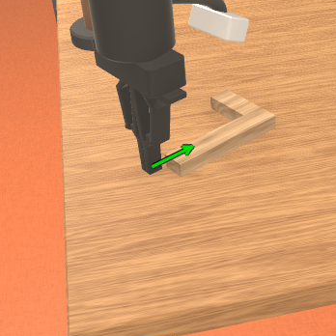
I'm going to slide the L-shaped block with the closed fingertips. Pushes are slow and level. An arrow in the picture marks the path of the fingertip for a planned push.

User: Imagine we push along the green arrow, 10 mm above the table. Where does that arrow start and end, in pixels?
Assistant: From [153, 166] to [191, 146]

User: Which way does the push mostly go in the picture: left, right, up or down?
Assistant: right

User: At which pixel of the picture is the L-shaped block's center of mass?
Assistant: [226, 129]

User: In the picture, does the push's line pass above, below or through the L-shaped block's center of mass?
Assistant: Through it

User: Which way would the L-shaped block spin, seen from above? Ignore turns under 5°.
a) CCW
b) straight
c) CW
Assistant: b
